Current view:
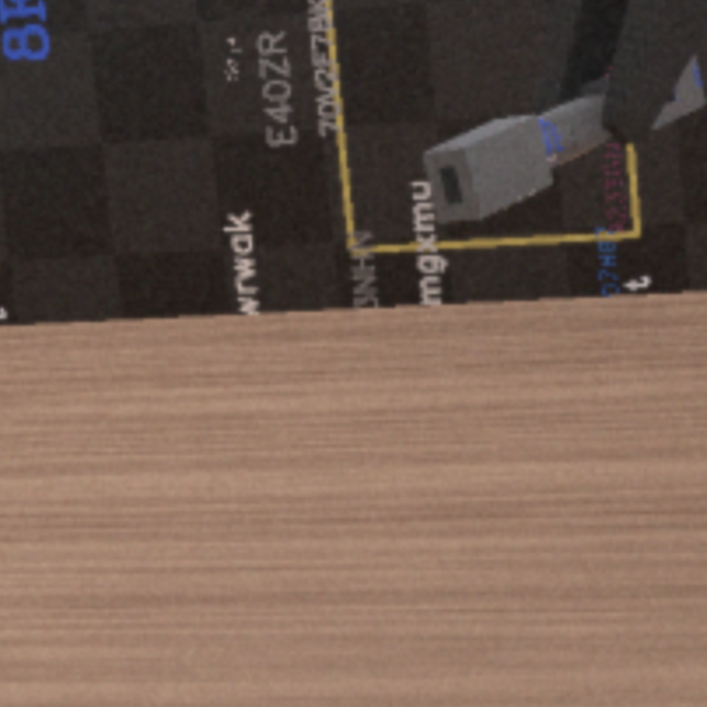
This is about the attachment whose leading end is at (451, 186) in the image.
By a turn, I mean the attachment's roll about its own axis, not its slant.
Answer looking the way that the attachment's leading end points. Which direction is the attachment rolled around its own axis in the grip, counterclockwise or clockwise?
Clockwise

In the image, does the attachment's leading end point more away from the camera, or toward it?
Toward
